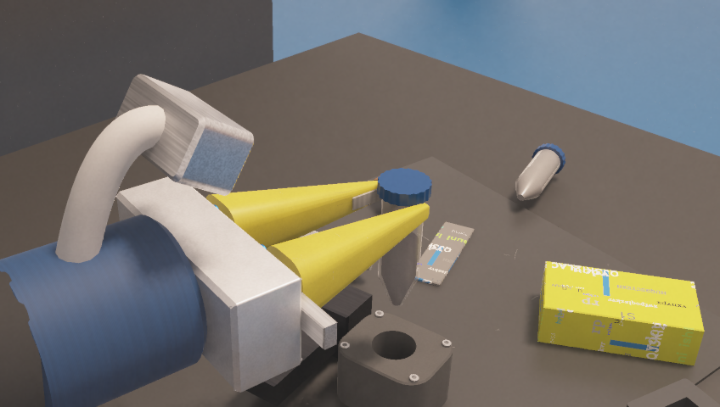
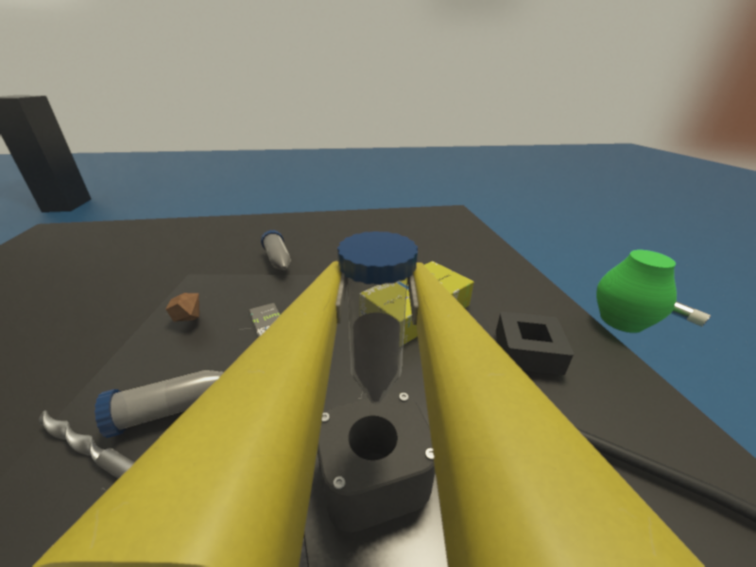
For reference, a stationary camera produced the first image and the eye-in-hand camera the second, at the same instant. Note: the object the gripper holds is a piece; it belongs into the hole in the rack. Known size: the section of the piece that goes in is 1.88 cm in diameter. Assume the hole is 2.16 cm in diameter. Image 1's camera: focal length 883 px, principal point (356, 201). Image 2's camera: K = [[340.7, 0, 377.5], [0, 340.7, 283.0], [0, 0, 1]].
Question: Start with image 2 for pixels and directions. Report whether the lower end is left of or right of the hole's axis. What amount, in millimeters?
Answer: Right, 0.9 mm
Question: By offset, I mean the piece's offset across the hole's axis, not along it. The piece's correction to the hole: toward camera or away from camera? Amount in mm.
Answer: Away from camera, 1.1 mm.
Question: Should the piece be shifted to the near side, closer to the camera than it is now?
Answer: No
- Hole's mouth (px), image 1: (393, 344)
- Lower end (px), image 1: (396, 304)
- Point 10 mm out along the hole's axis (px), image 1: (395, 328)
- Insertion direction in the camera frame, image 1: [-0.03, 0.86, 0.51]
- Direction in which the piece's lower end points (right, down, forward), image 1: [-0.03, 0.86, 0.51]
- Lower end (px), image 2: (375, 399)
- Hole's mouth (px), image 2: (372, 436)
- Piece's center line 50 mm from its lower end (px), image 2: (377, 293)
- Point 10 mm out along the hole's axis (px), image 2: (373, 421)
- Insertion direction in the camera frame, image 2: [-0.01, 0.85, 0.53]
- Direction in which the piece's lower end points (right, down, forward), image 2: [-0.01, 0.85, 0.53]
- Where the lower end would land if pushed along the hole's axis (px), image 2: (375, 438)
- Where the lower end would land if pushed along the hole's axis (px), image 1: (393, 346)
